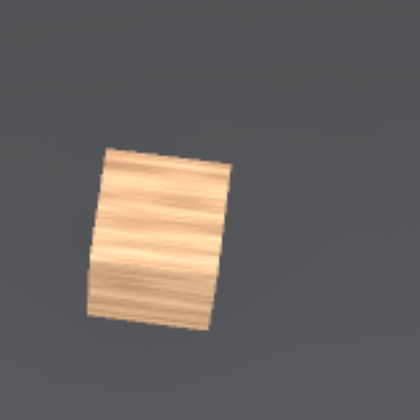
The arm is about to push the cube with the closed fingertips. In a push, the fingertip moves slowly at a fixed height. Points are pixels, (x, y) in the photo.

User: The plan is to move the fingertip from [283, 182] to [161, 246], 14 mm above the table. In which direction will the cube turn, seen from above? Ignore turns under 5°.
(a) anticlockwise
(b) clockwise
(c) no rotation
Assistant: a
